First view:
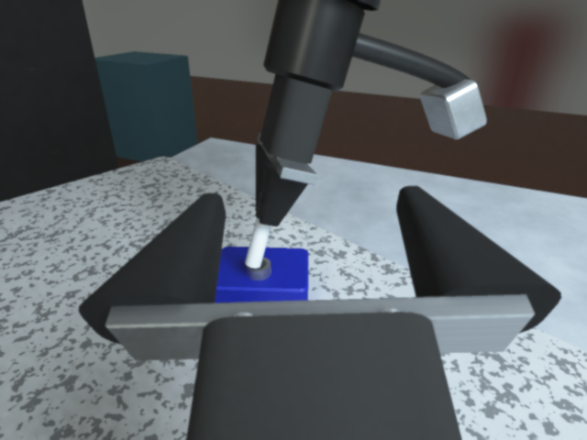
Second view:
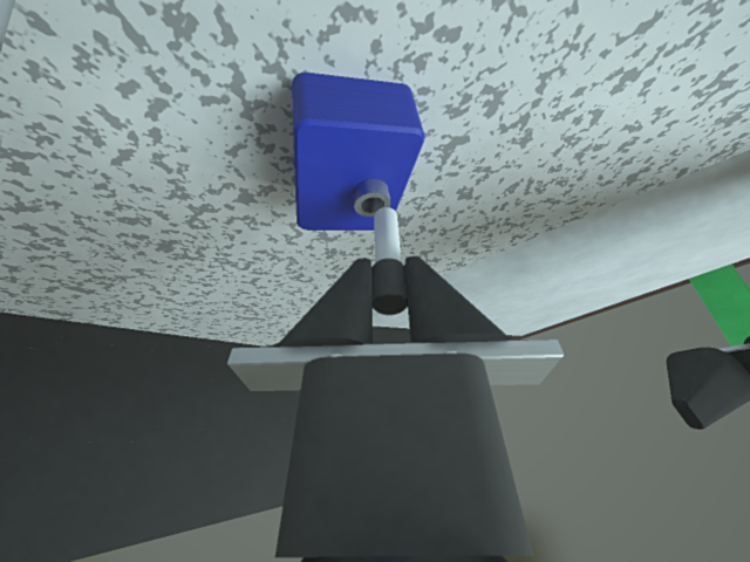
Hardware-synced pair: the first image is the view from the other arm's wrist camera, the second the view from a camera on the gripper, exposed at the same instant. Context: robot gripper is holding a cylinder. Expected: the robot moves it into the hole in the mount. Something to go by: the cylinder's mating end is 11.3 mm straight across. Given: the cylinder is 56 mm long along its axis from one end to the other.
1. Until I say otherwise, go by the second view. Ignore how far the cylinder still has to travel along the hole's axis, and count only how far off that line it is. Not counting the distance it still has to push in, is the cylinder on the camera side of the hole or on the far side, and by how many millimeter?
On the far side, 5.3 mm.
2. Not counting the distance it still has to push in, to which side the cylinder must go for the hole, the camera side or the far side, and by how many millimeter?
To the camera side, 5.3 mm.
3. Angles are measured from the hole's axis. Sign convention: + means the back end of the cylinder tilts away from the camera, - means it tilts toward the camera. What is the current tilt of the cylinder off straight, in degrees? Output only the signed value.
-17
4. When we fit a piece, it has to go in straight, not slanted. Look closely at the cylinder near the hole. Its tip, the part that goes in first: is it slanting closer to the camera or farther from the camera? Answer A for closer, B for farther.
B
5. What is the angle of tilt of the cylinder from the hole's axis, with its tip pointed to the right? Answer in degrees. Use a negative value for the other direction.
5
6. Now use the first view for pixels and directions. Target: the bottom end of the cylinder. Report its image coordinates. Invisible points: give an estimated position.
(252, 264)
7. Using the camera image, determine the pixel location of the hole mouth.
(258, 263)
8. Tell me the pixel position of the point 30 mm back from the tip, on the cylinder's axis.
(262, 226)
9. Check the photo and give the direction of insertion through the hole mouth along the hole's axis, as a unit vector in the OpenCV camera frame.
[-0.01, 0.87, 0.49]
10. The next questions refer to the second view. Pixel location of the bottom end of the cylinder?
(385, 216)
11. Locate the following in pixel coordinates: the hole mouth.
(372, 205)
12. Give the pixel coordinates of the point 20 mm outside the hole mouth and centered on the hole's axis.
(378, 239)
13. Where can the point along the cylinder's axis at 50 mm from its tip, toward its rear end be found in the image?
(389, 293)
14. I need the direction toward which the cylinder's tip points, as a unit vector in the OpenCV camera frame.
[-0.01, -0.75, 0.66]
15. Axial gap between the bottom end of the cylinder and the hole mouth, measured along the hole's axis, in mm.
3.9 mm
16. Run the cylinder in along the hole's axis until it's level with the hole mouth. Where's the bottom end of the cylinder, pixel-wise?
(384, 209)
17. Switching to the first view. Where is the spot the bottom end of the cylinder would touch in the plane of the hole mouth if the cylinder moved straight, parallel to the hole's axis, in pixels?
(252, 269)
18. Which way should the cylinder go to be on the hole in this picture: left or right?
right
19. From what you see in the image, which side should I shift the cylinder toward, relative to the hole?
The right
